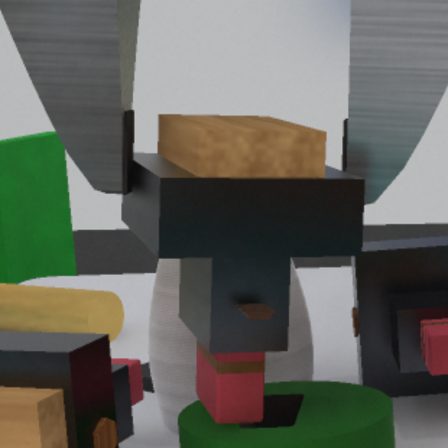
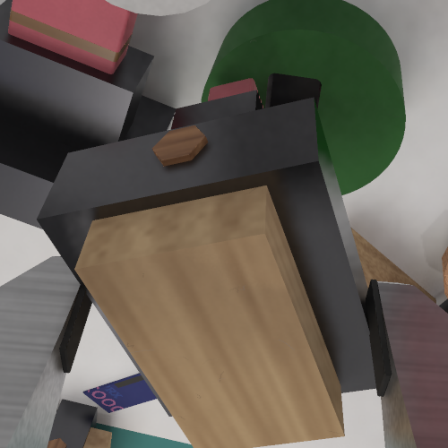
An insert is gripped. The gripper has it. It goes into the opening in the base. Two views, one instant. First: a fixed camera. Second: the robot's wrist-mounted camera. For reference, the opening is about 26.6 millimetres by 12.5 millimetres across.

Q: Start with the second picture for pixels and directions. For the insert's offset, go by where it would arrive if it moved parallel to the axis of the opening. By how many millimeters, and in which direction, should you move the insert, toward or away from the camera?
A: 1.9 mm toward the camera
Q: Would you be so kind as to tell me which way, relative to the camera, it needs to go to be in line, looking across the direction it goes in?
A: Toward the camera
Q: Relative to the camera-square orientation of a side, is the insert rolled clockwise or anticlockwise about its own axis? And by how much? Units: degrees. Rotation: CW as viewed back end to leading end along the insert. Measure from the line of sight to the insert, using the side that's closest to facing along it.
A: 21° anticlockwise
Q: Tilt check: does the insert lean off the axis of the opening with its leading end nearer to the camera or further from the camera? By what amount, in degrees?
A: 1° further
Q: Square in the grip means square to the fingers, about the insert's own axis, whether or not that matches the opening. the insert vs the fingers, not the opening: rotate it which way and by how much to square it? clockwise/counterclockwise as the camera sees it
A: clockwise, 21°
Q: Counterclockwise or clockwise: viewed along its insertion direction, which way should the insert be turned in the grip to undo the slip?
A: It should be turned clockwise in the grip.
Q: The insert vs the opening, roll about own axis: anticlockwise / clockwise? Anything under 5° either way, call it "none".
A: anticlockwise
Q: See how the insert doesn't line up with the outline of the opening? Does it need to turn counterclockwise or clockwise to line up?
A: clockwise
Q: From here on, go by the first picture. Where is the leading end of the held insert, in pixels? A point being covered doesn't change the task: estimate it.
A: [228, 408]
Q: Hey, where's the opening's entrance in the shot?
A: [272, 410]
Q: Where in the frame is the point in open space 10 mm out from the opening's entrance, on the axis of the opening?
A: [269, 368]
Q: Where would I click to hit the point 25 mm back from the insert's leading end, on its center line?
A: [231, 301]
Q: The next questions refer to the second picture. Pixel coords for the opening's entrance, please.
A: [289, 122]
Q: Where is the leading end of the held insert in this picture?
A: [246, 122]
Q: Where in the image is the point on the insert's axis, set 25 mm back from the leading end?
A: [240, 190]
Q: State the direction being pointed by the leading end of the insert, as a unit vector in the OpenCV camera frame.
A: [0.03, -0.57, 0.82]
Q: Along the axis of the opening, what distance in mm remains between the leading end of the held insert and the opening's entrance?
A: 1.2 mm
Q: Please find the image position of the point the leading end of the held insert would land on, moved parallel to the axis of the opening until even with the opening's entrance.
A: [247, 120]
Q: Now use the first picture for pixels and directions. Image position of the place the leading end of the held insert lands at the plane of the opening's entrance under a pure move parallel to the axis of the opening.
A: [228, 413]
